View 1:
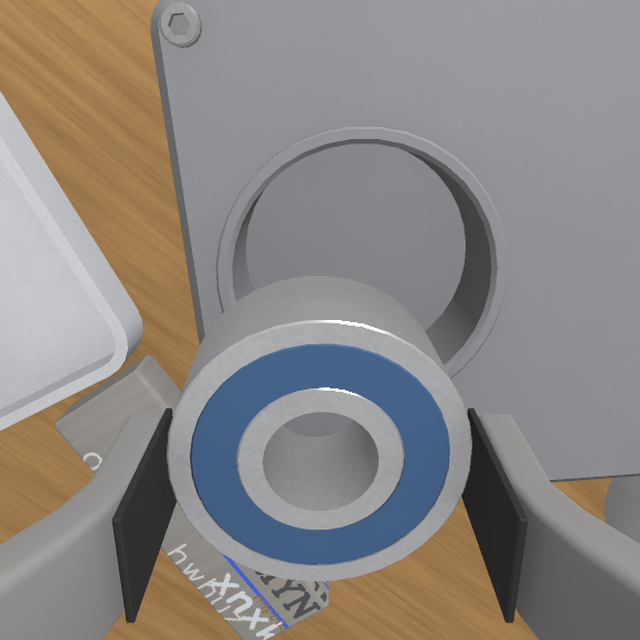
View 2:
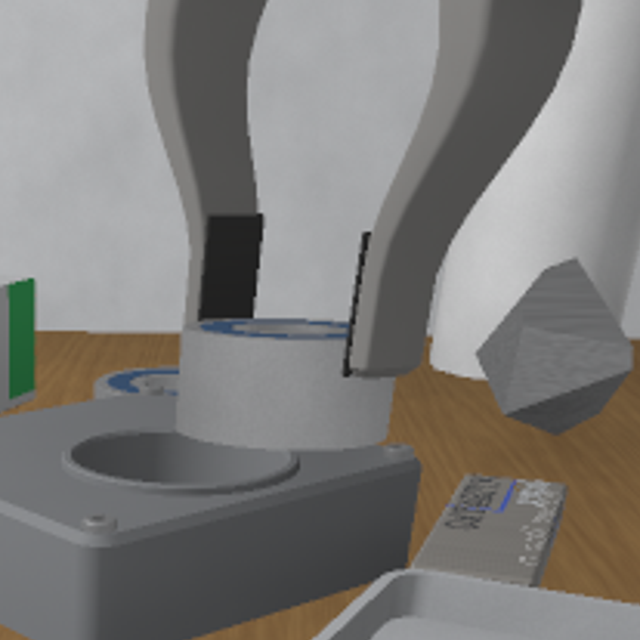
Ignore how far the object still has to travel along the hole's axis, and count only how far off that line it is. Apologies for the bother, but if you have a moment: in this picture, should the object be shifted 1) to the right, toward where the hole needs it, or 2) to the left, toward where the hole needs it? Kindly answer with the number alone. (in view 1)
1
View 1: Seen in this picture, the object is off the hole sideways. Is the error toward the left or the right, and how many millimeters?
Toward the left, 9.5 mm
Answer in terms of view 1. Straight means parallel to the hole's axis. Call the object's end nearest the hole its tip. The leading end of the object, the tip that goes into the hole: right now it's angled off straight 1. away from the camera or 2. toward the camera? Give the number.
2
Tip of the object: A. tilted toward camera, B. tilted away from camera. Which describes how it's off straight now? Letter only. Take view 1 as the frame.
A
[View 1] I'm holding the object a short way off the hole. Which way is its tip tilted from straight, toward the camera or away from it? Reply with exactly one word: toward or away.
toward
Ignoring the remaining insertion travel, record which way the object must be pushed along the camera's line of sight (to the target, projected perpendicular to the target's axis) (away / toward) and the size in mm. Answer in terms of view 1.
Toward, 19.8 mm
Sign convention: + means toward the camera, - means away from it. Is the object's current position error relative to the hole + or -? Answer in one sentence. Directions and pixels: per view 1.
The error is -.
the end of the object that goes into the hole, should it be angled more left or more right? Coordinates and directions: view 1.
right
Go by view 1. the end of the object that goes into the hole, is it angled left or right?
left
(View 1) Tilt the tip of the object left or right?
Right
